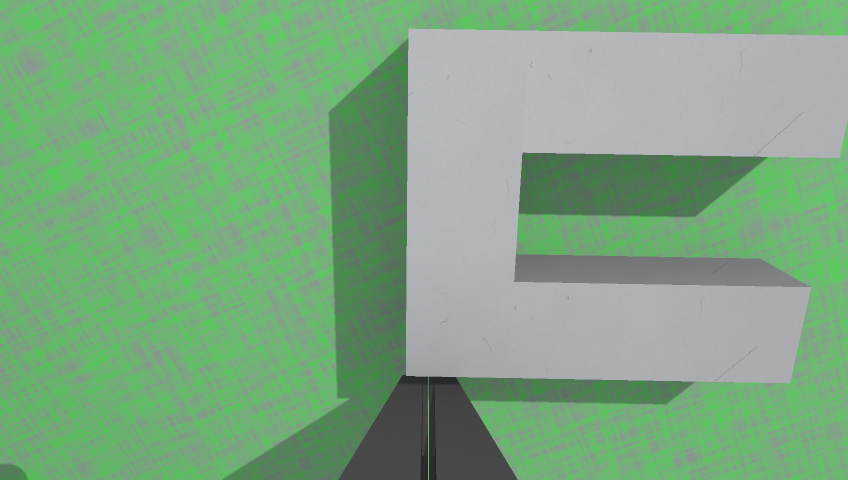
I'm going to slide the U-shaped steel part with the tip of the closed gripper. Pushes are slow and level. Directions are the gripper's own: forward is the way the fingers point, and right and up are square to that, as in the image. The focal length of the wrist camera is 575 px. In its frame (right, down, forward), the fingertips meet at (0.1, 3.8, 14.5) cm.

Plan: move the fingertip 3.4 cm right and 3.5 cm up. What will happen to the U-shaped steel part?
It slides along with almost no turn.
